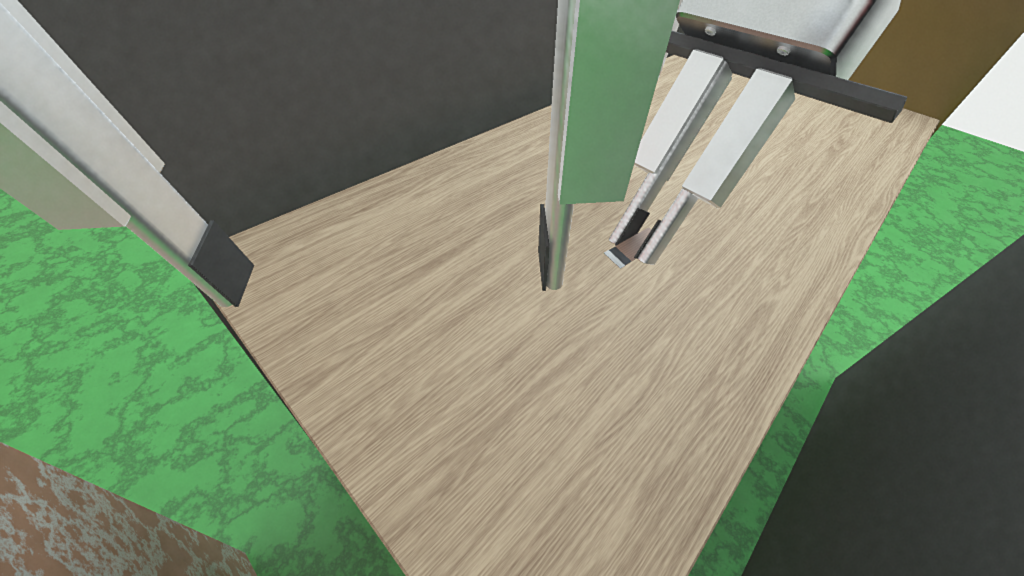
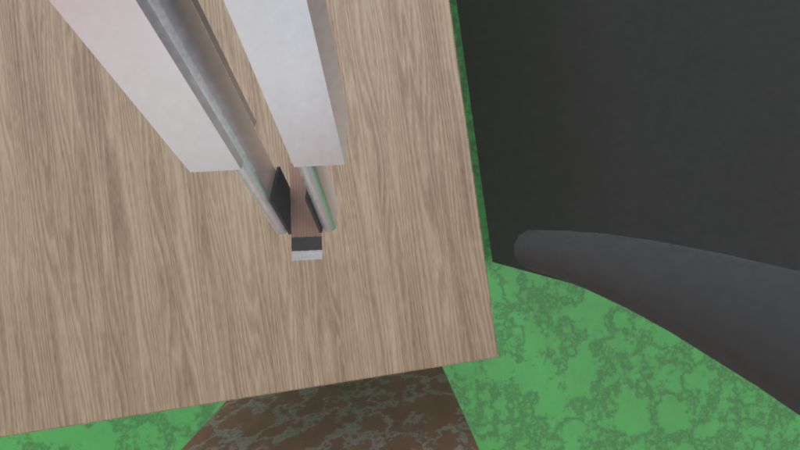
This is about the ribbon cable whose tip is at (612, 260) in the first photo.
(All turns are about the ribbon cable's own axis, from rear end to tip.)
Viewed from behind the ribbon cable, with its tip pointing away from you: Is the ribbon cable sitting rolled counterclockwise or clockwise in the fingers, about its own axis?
Counterclockwise
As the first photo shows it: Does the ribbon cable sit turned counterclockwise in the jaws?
No
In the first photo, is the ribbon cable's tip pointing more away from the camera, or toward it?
Toward
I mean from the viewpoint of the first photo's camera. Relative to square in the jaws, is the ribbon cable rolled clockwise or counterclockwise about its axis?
Clockwise
